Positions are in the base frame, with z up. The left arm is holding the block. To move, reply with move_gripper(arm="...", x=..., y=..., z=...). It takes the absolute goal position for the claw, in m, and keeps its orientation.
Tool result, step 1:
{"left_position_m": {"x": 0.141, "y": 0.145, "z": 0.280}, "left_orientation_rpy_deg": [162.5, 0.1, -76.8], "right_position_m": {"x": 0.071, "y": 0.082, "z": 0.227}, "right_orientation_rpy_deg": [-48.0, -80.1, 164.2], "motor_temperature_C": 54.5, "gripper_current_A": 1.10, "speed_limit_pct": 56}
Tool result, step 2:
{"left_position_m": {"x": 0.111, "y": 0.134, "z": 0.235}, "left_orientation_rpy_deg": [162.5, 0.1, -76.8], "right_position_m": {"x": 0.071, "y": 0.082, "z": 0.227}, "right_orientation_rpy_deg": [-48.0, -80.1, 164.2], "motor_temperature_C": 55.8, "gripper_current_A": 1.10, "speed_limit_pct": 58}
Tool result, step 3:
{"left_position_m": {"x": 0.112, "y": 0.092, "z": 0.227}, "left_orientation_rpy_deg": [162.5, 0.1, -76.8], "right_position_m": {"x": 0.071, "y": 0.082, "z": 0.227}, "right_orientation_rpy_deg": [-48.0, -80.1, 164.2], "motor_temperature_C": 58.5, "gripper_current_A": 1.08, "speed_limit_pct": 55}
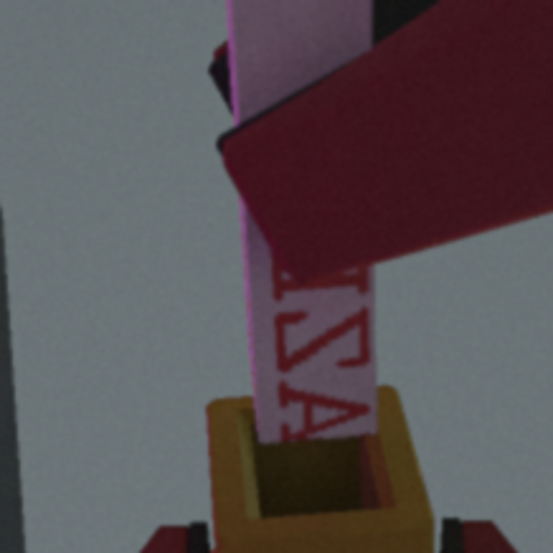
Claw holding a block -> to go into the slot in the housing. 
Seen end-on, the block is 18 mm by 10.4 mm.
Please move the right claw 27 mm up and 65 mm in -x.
move_gripper(arm="right", x=0.006, y=0.082, z=0.254)
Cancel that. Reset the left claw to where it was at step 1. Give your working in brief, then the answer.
Now at {"x": 0.112, "y": 0.092, "z": 0.227}
Move by {"x": 0.029, "y": 0.053, "z": 0.053}
x: 0.112 + 0.029 = 0.141
y: 0.092 + 0.053 = 0.145
z: 0.227 + 0.053 = 0.280
Answer: move_gripper(arm="left", x=0.141, y=0.145, z=0.280)
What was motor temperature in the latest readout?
58.5 C
